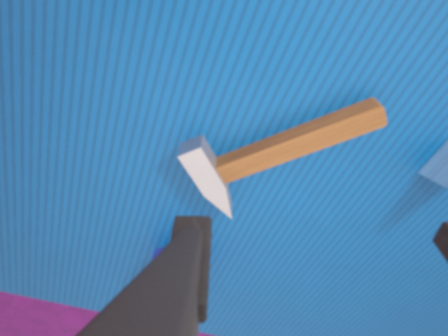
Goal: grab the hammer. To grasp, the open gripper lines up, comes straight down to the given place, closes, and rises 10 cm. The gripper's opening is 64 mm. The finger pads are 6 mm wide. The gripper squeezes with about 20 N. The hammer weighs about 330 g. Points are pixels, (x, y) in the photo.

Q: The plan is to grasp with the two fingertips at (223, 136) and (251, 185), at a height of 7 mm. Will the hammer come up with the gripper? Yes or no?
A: Yes
